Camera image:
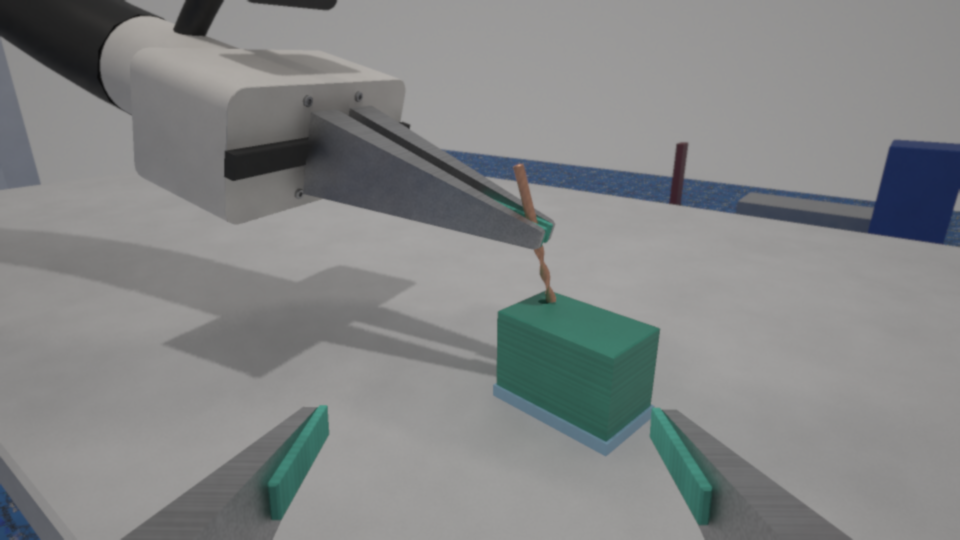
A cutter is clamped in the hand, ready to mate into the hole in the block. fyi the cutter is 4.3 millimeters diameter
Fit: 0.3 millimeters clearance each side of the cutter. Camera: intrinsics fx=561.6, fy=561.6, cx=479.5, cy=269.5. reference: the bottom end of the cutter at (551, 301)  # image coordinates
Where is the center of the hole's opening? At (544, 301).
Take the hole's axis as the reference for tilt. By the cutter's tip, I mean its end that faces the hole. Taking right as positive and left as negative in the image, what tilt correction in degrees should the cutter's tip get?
-16°
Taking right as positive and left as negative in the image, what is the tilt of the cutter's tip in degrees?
16°
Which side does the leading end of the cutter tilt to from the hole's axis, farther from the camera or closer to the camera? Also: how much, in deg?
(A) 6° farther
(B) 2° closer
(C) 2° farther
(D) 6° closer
D
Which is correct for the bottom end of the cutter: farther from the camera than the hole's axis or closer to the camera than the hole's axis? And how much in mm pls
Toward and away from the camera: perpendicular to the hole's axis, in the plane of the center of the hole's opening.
Closer, 1.3 mm
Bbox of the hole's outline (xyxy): [538, 299, 550, 304]
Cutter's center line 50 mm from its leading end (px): (523, 185)
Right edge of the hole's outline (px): (550, 302)
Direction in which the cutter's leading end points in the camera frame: [0.25, 0.94, 0.22]
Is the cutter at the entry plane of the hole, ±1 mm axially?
Yes
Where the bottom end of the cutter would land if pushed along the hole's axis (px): (551, 303)
